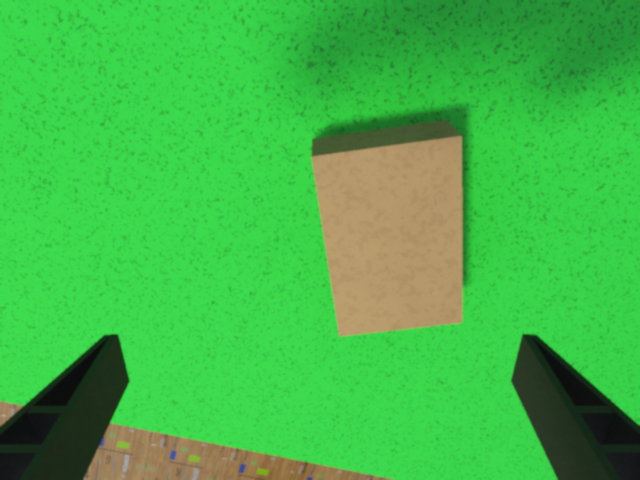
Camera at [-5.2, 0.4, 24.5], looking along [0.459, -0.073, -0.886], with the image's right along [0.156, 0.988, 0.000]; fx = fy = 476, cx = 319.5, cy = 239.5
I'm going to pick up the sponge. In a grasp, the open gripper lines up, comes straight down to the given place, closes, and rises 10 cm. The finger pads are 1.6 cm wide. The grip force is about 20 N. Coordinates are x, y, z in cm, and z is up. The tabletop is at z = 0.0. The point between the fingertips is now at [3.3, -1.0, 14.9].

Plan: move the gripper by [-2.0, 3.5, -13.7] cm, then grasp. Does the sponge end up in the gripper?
No.
